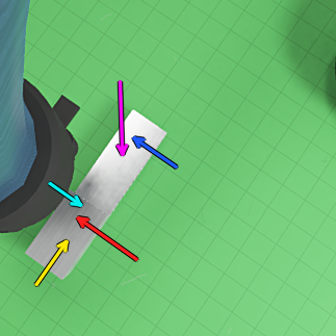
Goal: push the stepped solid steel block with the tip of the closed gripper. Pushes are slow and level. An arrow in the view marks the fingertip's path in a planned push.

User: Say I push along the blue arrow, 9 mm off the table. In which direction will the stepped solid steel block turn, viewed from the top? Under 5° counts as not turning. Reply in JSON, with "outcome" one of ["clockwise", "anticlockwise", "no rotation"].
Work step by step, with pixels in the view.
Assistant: The push goes from (176, 166) to (134, 138).
In the view, it goes mostly left.
The center of mass is at (87, 209).
The push's line passes above the center of mass.
Pushing left, above the center of mass, turns it counterclockwise.
Answer: {"outcome": "anticlockwise"}
